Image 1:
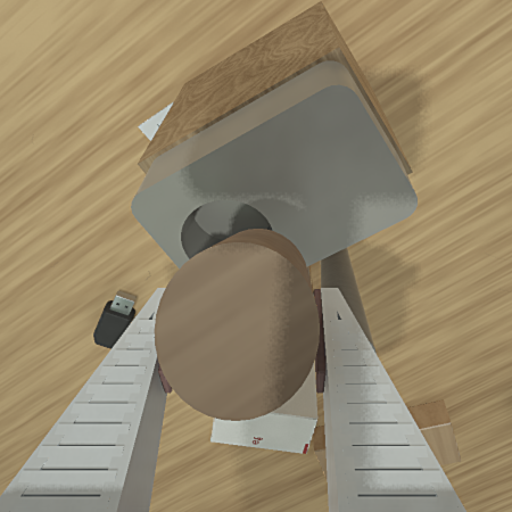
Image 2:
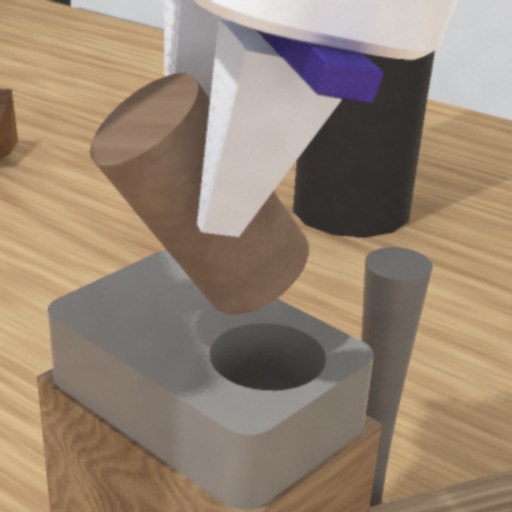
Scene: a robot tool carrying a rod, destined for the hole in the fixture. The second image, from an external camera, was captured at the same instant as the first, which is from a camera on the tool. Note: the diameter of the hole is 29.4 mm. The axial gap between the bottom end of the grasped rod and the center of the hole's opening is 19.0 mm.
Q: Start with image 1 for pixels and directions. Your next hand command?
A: Swing the rod's back end 5 degrees right and 34 degrees away from the camera, pivoting on its tip. Move the rod 10.3 mm left and 1.8 mm away from the camera. Then push it straight in.
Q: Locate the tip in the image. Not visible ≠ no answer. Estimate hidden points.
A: (257, 282)
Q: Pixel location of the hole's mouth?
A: (227, 239)
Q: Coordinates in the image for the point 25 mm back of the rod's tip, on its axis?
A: (249, 299)
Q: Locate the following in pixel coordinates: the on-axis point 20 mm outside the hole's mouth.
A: (219, 285)
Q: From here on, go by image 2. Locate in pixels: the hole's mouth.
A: (267, 355)
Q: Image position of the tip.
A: (257, 269)
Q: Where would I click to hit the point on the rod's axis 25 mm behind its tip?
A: (205, 200)
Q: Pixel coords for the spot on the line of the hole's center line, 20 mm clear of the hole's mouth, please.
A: (271, 287)
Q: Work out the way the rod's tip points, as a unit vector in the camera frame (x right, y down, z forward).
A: [0.54, 0.62, 0.57]
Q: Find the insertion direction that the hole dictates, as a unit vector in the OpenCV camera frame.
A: [-0.01, 0.83, 0.56]
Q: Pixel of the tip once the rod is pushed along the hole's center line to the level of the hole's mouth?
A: (254, 332)
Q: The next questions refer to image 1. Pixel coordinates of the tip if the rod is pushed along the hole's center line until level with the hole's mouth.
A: (260, 238)
